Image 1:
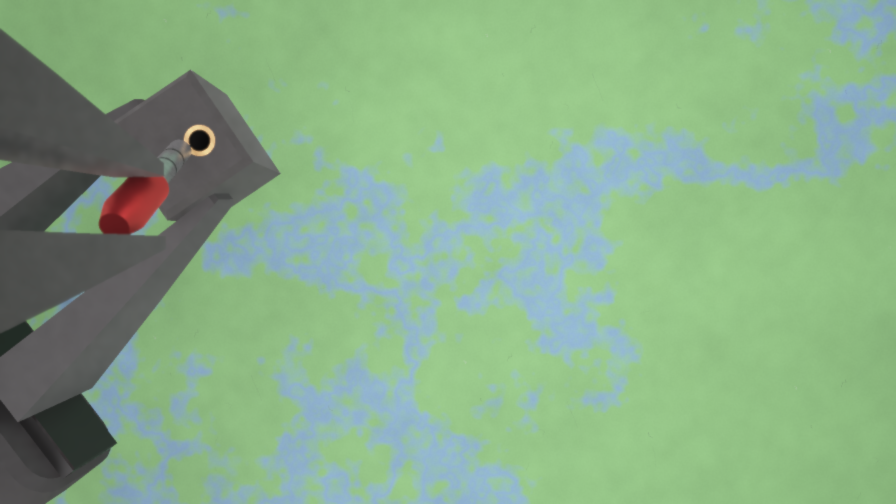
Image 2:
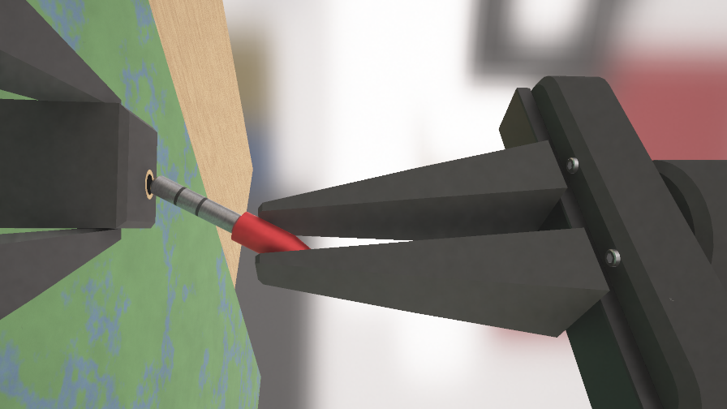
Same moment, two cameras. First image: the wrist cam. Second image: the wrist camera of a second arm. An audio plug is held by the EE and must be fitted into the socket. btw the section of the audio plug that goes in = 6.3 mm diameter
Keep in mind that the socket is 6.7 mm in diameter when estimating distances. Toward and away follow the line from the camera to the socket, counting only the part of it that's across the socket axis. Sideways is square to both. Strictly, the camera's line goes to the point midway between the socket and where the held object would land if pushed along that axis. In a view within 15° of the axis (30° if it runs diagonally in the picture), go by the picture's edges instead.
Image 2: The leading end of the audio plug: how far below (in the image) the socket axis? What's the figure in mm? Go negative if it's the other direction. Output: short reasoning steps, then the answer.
Leading end at (154, 183), socket at (149, 184)
Gap along the axis ≈ 3.0 mm
Pushed straight in, it lands at (144, 183)
Its miss has a component of 1.1 px toward the top of the picture
Scale that way ≈ 3.18 px/mm
Offset = 1.1 / 3.18 = 0.3 mm
Answer: -0.3
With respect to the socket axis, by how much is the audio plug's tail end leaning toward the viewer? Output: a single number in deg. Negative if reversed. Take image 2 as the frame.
13
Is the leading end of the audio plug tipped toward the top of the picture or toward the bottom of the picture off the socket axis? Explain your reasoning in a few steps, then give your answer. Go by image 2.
Leading end at (154, 183)
30 mm back along its center line: (239, 225)
If it were straight, that would be at (253, 184)
The difference has a component of 40.5 px toward the bottom of the picture
At about 3.2 px/mm, that's 40.5 / 3.2 = 12.7 mm
Its tail end leans asin(12.7 / 30) = 25° that way, so its leading end points toward the top of the picture
Answer: Up
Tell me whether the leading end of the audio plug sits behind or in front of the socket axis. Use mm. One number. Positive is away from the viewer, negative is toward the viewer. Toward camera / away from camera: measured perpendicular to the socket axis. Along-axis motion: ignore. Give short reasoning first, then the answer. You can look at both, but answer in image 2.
Image 2: leading end at (154, 183), socket at (149, 184)
Image 1: leading end at (181, 148), socket at (199, 140)
Let g be the gap along the axis, d the offset away from image 2's camera, and s the offset downward in image 2
s ≈ -0.4 mm
In image 2 it looks 1.5 mm out along the axis: 0.96 g + 0.27 d = 1.5
In image 1 it looks 4.5 mm across the axis (down is positive): -0.88 d + 0.47 s = 4.5
Solving: g = 3.1 mm, d = -5.3 mm
Answer: -5.3
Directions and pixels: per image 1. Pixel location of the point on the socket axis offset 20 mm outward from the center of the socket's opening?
(169, 127)
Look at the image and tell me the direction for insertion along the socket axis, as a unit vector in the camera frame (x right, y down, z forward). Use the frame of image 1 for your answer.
[-0.01, -0.01, 1.00]
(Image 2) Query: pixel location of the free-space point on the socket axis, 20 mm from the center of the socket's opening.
(214, 185)
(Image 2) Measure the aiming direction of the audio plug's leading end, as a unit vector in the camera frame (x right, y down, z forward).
[-0.90, -0.44, 0.07]
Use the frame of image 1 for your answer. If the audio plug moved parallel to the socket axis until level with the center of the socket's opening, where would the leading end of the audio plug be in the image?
(185, 150)
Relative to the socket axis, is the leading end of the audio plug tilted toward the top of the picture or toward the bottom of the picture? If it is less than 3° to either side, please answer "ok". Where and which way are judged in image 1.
Up
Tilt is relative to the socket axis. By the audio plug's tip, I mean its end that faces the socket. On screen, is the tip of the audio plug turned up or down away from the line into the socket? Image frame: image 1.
up
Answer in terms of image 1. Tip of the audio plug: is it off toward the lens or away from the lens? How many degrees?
Away from the lens, 17°
